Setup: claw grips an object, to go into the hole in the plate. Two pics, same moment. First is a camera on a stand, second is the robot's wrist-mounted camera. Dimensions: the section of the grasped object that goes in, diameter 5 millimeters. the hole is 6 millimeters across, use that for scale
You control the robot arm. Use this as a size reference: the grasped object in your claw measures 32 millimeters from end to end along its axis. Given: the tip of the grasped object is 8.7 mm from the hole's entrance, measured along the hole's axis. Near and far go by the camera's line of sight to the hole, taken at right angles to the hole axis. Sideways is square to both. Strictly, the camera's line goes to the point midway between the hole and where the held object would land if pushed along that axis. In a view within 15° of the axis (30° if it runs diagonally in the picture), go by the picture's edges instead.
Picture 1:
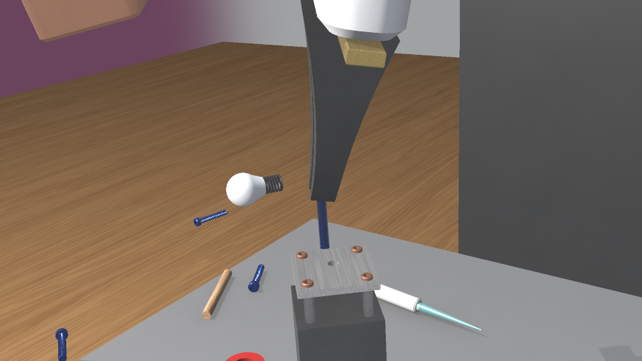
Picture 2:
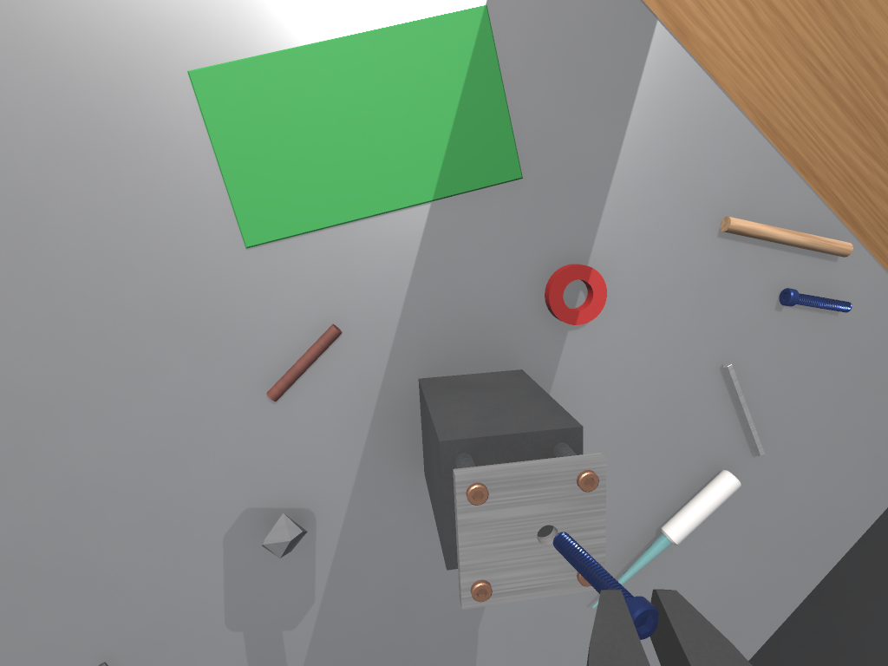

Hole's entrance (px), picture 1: [333, 263]
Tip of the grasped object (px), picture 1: [324, 248]
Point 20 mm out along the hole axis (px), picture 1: [331, 227]
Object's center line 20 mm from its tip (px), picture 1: [321, 208]
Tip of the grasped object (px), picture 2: [560, 540]
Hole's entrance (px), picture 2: [547, 535]
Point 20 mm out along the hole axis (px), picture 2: [574, 581]
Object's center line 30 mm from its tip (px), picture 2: [639, 618]
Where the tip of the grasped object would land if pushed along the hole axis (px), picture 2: [549, 522]
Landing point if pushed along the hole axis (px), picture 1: [325, 263]
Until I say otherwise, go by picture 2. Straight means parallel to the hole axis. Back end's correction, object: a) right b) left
b
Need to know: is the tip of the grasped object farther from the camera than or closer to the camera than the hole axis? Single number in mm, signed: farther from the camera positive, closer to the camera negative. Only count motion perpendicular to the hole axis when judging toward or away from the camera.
-3.1
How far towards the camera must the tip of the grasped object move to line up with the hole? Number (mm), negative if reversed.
-3.1
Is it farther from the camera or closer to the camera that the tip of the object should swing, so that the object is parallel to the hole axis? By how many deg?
Farther, 6°
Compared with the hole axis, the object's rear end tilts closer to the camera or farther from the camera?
Farther
